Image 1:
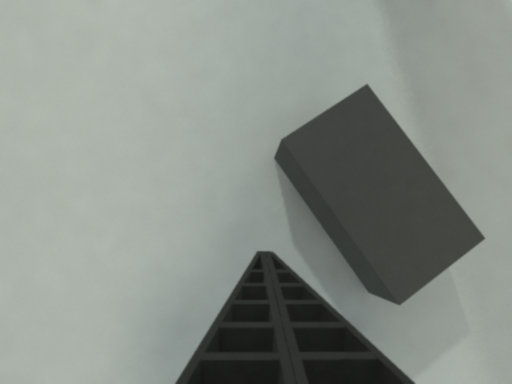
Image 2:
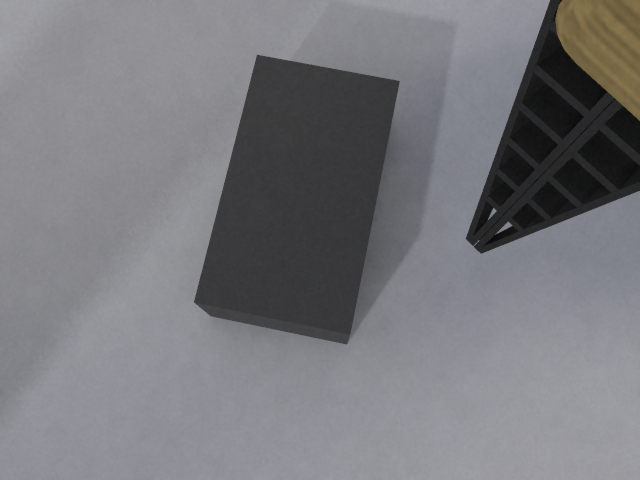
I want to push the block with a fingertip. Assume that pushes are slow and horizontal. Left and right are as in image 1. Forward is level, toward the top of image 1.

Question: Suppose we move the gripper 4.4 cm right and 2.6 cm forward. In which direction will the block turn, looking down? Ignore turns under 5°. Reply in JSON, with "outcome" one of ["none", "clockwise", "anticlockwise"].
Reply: {"outcome": "none"}

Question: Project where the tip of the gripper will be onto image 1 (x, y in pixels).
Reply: [365, 195]

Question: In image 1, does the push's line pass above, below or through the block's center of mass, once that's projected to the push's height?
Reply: Through it
